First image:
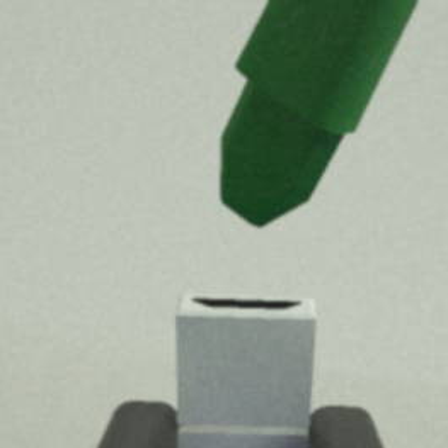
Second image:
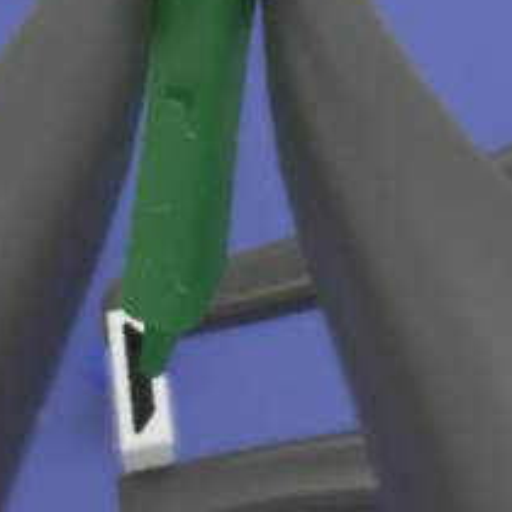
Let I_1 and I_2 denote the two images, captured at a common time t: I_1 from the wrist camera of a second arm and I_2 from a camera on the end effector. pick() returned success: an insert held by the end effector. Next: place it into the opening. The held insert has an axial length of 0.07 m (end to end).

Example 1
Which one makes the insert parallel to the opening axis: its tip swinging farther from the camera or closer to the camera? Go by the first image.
closer
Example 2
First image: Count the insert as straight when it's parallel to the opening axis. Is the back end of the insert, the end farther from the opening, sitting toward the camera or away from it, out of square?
Toward the camera
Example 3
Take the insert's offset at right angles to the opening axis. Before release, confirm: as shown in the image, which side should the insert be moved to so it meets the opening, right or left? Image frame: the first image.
Right
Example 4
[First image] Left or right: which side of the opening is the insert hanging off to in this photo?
left
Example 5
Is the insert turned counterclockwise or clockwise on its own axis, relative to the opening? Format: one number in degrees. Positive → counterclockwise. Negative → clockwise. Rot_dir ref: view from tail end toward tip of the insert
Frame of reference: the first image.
-29.7
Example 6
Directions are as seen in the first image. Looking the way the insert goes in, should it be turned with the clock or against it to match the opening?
Against it
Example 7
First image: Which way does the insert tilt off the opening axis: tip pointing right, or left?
left
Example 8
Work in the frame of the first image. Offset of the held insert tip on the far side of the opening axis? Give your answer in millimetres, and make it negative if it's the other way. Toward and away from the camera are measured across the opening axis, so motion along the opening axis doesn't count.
-3
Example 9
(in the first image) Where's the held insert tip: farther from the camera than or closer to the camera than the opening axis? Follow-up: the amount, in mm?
3 mm closer
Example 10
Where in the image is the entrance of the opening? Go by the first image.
[246, 304]
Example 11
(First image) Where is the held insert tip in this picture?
[238, 213]
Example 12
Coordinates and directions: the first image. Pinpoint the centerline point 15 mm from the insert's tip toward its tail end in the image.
[311, 67]
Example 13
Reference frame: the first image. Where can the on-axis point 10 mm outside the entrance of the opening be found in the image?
[249, 208]
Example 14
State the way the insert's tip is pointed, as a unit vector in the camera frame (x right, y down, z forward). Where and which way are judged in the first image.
[-0.45, 0.72, 0.52]
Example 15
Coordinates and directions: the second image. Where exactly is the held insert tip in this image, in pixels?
[165, 360]
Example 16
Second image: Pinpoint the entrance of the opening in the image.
[139, 375]
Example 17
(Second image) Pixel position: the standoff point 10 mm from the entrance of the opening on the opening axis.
[137, 355]
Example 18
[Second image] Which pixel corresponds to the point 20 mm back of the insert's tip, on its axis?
[181, 219]
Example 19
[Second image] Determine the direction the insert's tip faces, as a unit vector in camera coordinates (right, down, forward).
[-0.14, 0.82, 0.56]
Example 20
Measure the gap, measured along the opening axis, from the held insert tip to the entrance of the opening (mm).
10
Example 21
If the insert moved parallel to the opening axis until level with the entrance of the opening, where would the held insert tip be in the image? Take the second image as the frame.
[165, 381]
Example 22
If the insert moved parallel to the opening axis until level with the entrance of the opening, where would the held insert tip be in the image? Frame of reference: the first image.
[236, 313]
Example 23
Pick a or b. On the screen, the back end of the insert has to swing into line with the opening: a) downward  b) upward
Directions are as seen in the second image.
a
